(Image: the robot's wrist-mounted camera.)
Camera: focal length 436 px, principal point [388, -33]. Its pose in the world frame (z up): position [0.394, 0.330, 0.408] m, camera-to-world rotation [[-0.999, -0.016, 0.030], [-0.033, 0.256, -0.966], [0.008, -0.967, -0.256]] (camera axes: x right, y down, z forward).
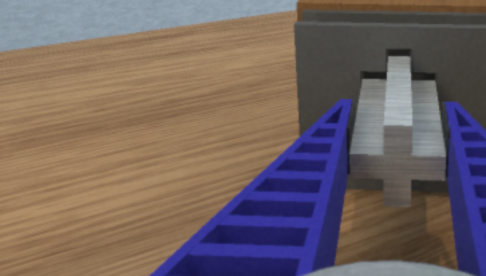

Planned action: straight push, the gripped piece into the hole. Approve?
Yes. It's lined up and straight, so guide it straight in.

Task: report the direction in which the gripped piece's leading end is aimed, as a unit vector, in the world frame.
[0.00, -1.00, 0.00]

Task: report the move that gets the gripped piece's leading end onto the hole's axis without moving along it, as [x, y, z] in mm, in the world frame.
[0.0, 0.0, 0.1]

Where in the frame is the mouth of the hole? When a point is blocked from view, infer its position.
[398, 84]

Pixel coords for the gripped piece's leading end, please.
[398, 89]

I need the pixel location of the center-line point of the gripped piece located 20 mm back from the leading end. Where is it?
[398, 120]

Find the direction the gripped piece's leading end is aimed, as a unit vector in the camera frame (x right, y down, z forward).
[0.03, -0.26, 0.97]

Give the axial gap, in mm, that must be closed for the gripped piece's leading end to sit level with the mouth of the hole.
3.6 mm

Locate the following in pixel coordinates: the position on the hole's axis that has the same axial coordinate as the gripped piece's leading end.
[398, 89]

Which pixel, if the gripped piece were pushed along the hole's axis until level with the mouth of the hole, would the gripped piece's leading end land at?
[398, 84]
